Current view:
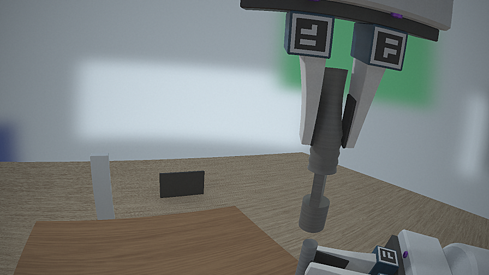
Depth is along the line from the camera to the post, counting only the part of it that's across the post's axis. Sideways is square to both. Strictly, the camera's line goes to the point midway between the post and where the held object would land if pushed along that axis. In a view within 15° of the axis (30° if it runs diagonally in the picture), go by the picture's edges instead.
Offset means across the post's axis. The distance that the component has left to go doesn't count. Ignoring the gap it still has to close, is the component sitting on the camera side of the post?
No
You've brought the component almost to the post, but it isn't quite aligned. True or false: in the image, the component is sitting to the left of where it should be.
True
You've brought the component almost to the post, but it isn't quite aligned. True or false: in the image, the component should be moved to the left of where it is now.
False
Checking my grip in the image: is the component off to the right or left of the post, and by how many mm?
Left, 2.1 mm
